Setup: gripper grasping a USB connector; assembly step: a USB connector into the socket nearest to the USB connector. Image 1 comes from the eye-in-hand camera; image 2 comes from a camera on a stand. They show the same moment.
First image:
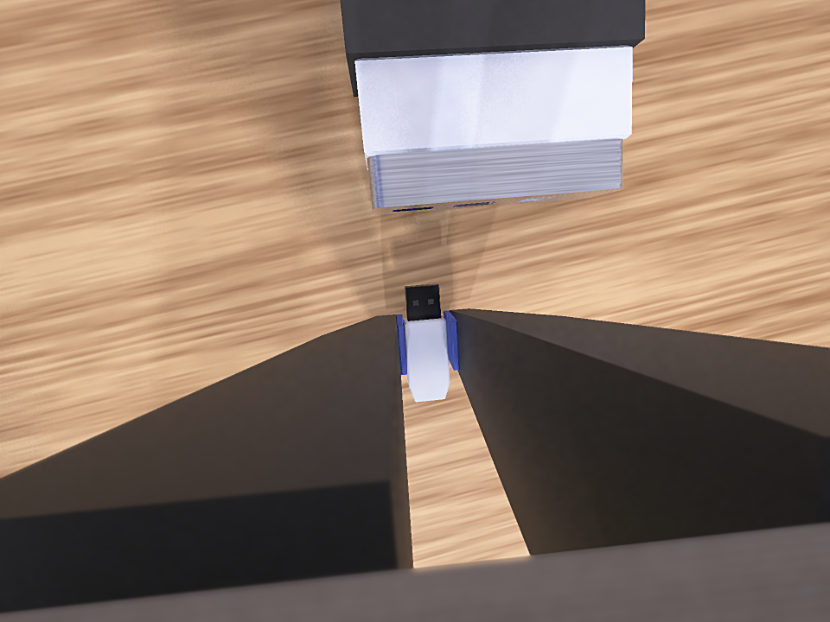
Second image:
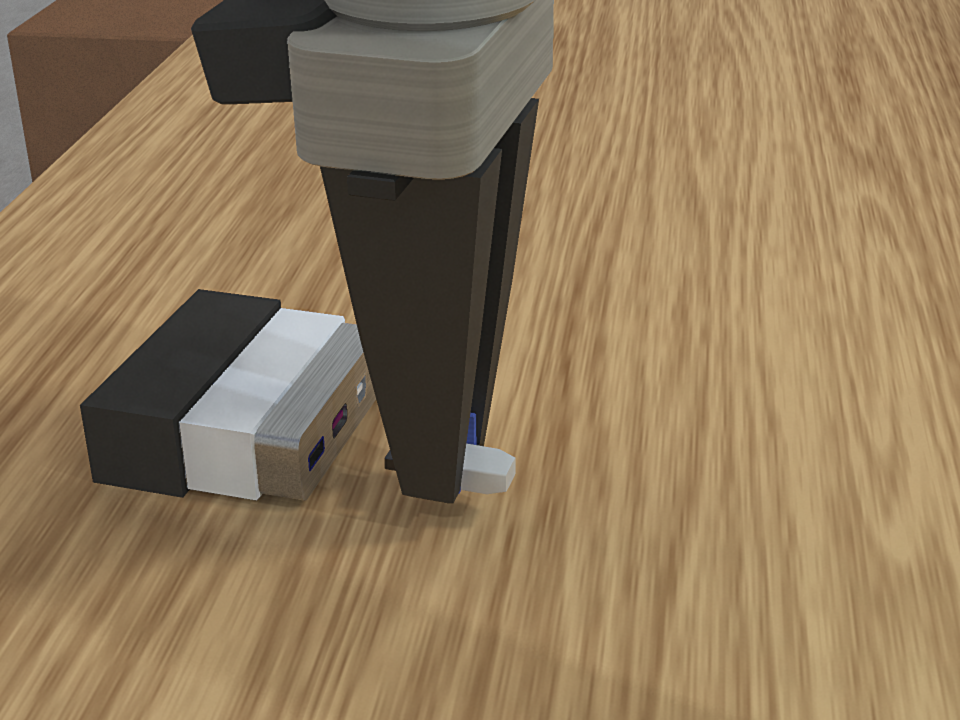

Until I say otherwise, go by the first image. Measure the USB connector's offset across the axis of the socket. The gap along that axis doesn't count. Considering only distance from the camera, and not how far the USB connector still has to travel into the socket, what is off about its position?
It is too close to the camera
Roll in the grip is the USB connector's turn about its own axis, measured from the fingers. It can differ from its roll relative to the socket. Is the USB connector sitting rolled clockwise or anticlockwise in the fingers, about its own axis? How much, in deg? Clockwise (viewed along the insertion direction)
clockwise, 2°
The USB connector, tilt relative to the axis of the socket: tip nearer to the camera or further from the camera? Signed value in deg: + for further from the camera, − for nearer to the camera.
0
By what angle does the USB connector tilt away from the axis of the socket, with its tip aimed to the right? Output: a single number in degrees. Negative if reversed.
1
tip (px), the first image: (421, 285)
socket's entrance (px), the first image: (412, 209)
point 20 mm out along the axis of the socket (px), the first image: (417, 266)
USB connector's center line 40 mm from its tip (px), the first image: (428, 392)
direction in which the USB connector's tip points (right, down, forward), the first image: [-0.07, -0.98, -0.17]
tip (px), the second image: (390, 454)
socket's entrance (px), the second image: (316, 453)
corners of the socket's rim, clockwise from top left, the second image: (322, 438), (323, 449), (310, 469), (309, 457)
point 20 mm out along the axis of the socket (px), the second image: (372, 462)
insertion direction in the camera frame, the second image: [-0.96, -0.13, 0.25]
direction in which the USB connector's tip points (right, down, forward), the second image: [-0.96, -0.14, 0.26]
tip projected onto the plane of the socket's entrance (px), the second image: (316, 442)
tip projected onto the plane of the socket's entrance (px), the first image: (415, 208)
